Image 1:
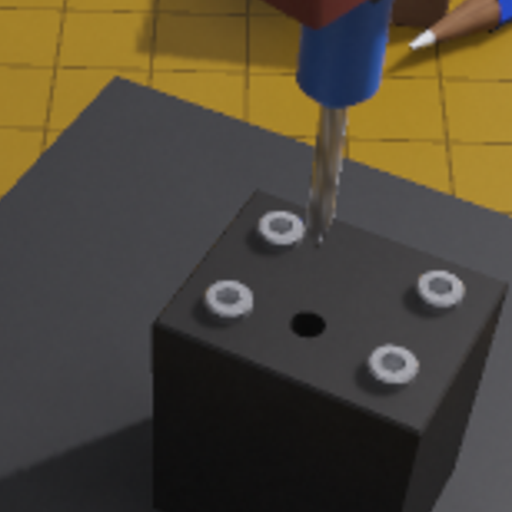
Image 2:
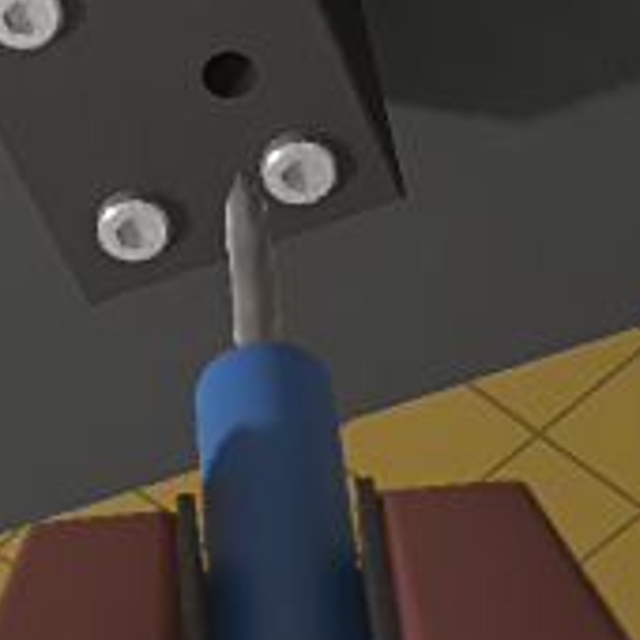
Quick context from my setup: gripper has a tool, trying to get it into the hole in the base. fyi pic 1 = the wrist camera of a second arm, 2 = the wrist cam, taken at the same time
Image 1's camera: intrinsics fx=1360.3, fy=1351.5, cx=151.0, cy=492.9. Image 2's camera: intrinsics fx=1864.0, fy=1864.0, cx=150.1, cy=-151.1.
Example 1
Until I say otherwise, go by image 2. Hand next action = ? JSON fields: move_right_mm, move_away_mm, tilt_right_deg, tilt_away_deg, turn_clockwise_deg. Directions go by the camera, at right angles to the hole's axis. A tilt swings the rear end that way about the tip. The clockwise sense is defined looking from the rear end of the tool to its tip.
{"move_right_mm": -0.2, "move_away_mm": 0.0, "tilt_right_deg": 0, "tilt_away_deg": 0, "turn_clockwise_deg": 0}
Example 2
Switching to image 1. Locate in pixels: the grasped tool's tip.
[316, 248]
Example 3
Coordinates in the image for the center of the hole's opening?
[307, 324]
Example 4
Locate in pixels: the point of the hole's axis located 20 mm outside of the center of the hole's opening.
[328, 165]
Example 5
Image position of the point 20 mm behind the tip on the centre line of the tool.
[339, 65]
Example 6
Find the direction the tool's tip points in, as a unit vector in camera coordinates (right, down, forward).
[0.00, 0.58, 0.81]
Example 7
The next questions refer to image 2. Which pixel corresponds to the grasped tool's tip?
[242, 171]
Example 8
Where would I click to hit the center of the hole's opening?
[229, 75]
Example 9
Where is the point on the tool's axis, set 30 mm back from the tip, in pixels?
[283, 577]
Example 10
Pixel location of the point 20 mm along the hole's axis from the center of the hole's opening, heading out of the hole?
[249, 277]
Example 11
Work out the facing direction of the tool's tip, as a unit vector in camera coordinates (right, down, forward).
[-0.01, -0.43, 0.90]
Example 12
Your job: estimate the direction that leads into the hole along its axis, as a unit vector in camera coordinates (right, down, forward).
[-0.02, -0.43, 0.90]
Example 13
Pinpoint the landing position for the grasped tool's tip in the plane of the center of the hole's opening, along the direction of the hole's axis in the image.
[232, 75]
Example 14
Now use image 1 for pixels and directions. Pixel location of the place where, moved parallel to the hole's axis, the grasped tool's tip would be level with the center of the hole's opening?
[306, 325]
